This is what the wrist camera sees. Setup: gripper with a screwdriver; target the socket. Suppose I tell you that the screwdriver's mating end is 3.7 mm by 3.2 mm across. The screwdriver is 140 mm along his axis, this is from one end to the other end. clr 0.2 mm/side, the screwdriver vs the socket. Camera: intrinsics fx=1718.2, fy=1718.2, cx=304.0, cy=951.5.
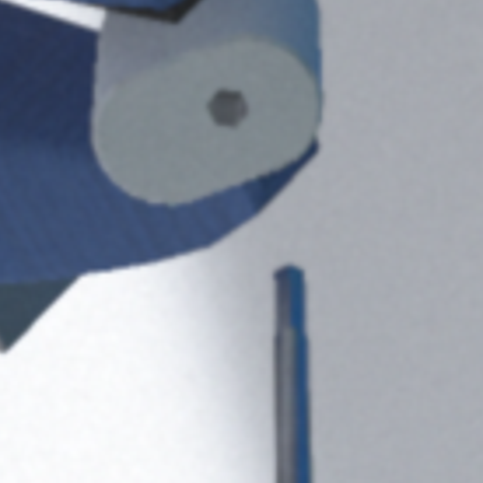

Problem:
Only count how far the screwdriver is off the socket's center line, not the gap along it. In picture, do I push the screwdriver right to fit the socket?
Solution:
No
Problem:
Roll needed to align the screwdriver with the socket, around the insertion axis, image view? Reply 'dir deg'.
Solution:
ccw 21
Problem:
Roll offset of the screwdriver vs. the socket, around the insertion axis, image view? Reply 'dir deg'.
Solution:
cw 21
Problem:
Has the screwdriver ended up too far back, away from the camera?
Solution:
Yes
